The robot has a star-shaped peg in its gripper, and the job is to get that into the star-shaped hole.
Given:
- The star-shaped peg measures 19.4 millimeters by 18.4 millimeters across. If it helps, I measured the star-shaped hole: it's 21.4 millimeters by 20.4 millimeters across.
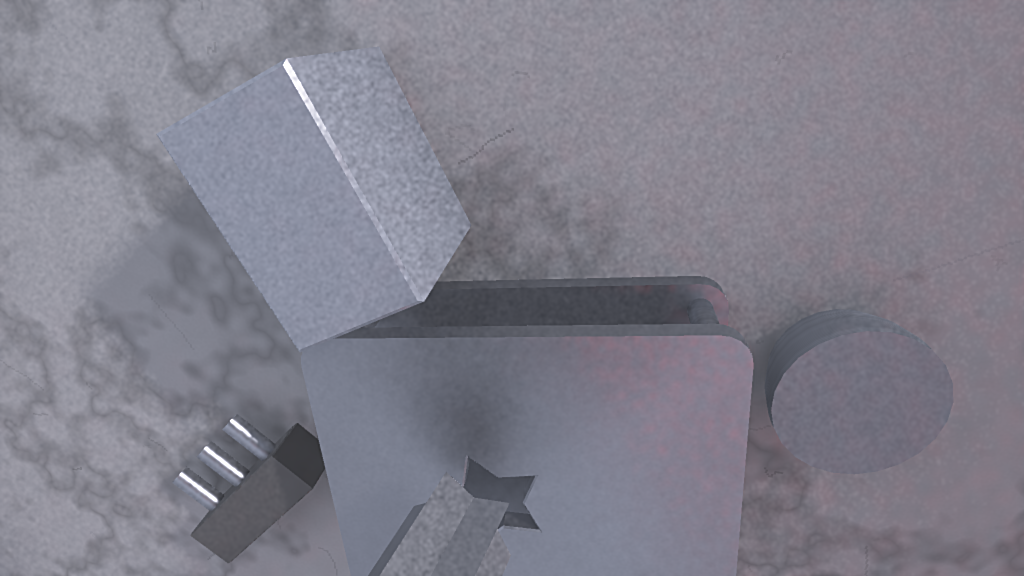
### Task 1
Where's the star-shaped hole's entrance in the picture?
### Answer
x=490, y=503

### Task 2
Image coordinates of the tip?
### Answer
x=468, y=514

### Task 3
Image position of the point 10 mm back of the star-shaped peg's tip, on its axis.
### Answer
x=445, y=557

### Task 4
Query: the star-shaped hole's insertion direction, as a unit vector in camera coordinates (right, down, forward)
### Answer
[0.13, -0.39, 0.91]

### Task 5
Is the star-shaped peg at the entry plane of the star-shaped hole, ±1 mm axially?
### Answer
No

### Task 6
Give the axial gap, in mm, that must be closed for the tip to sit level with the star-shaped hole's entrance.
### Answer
9 mm

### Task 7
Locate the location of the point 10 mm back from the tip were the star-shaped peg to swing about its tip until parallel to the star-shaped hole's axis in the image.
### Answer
x=456, y=558

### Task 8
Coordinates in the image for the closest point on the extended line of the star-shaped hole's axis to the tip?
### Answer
x=482, y=539

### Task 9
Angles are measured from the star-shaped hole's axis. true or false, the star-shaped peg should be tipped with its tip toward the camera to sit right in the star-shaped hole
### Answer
false

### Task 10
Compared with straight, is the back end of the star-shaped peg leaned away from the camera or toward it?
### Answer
Away from the camera

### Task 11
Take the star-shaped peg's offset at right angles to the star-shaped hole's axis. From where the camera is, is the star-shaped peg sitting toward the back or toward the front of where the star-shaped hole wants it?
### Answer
front

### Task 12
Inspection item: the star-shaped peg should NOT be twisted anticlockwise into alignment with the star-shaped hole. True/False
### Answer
False

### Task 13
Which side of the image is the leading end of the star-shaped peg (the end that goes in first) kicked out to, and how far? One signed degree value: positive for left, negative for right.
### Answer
-11°
